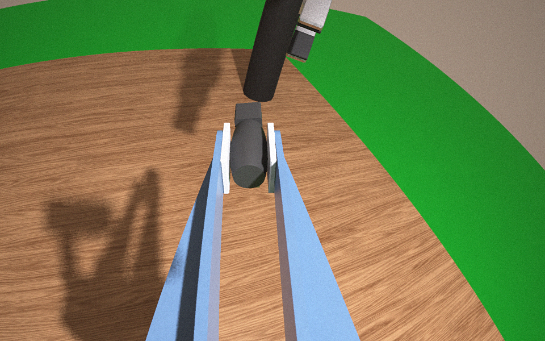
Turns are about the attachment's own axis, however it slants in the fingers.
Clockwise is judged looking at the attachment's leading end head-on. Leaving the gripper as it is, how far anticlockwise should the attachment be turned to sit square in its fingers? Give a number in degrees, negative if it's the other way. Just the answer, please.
5
